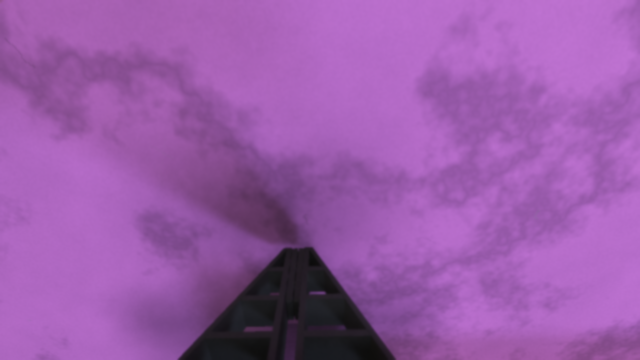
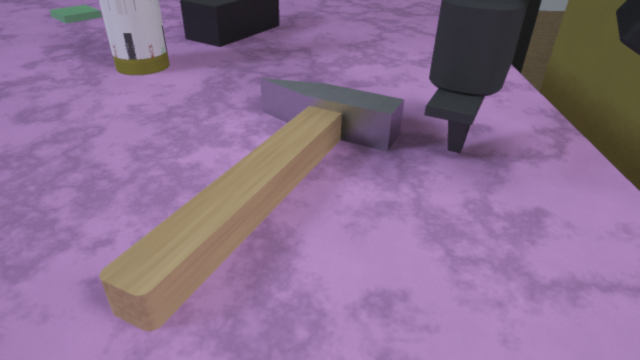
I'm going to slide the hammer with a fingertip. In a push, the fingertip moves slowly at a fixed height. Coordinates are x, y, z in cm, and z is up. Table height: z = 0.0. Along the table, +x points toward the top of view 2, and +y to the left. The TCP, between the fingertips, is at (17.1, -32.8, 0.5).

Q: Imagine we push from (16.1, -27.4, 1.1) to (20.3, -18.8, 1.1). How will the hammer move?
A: It slides, and turns clockwise by about 55° (seen from above).
